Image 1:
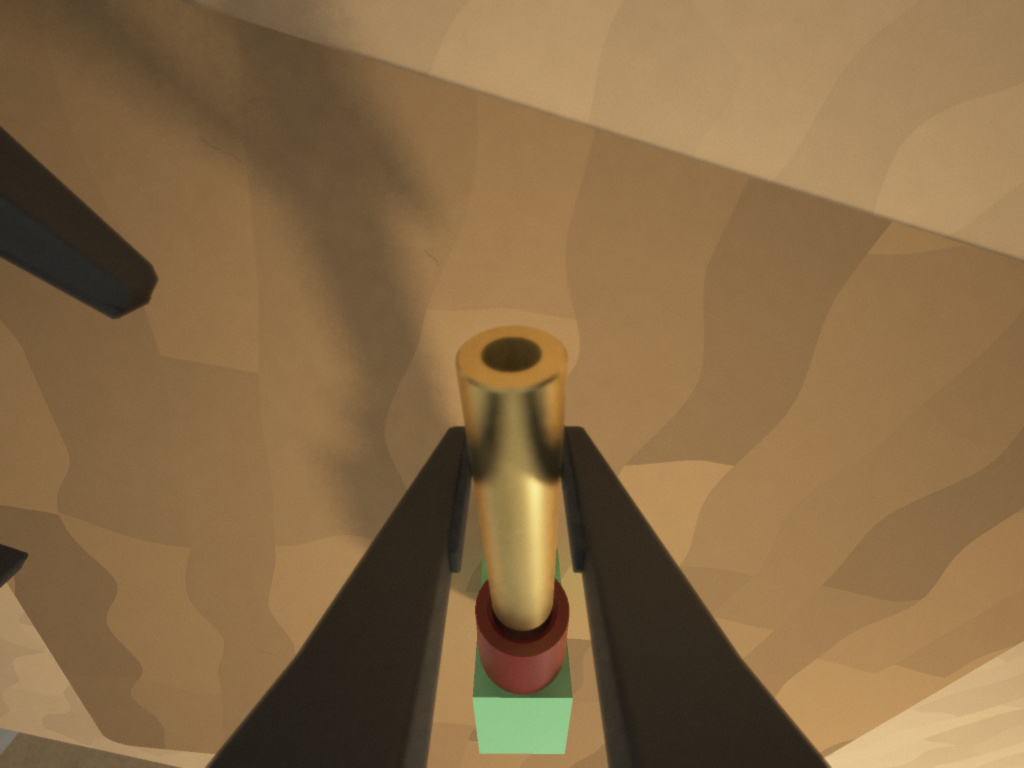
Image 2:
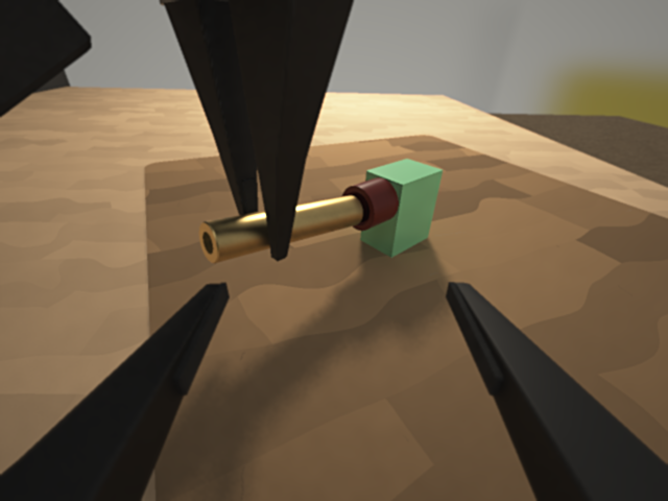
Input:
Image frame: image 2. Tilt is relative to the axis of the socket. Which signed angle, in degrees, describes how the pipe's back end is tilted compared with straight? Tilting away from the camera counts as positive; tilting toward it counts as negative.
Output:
-6°
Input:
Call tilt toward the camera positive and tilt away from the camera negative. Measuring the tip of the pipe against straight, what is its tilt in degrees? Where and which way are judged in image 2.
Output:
-6°
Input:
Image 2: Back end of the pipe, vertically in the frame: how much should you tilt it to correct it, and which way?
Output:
6°, down
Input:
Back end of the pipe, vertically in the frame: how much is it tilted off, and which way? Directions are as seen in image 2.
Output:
6°, up
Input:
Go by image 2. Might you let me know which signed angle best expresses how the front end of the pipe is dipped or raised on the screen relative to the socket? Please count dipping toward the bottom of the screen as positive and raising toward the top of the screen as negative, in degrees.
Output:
+6°
